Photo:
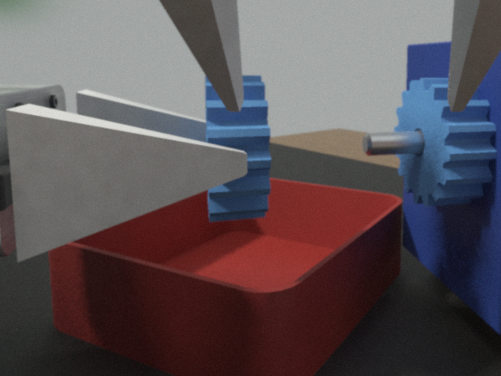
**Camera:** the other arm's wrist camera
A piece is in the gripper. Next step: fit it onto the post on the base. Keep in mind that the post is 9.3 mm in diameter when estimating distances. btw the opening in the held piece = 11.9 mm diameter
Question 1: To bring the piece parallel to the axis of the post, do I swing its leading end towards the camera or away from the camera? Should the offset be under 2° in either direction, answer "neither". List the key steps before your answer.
If it were straight, the piece would be seen about 83° from end-on
It's seen about 83° from end-on
Its back end leans 83 - 83 = 0°
Final answer: neither
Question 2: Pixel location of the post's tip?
[364, 144]
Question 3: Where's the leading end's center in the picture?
[261, 145]
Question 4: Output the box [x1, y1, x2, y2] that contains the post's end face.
[362, 136, 367, 152]
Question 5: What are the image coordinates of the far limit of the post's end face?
[362, 144]
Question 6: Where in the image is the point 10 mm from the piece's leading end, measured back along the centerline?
[234, 147]
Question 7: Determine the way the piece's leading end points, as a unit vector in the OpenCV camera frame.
[0.96, -0.03, 0.29]
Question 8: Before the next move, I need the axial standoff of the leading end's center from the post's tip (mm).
41.2 mm
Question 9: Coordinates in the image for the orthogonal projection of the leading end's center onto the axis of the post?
[261, 148]
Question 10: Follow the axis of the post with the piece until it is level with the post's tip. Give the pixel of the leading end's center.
[364, 141]
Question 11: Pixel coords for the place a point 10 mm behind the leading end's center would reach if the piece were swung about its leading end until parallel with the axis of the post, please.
[234, 147]
